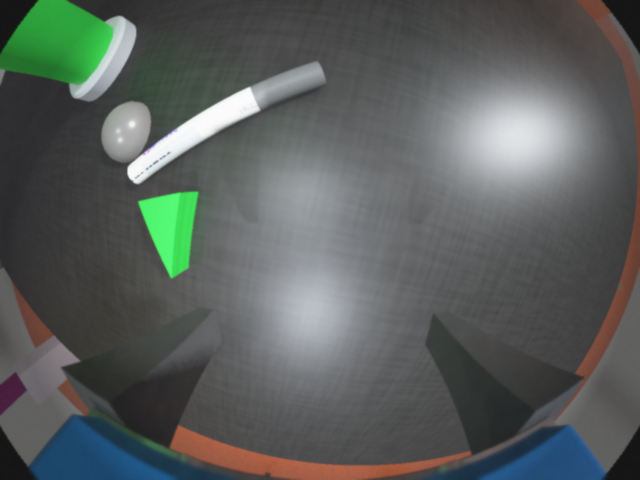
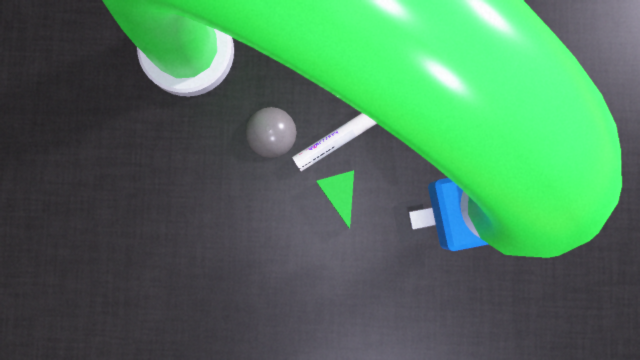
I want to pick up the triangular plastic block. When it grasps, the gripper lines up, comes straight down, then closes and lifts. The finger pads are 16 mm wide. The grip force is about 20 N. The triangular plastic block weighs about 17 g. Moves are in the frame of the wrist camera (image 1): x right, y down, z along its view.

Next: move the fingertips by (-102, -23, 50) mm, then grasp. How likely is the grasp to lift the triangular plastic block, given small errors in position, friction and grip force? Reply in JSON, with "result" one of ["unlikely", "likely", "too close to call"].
{"result": "likely"}

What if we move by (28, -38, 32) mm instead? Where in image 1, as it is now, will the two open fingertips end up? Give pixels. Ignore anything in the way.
(294, 234) and (450, 236)

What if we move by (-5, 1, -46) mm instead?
(137, 381) and (486, 396)
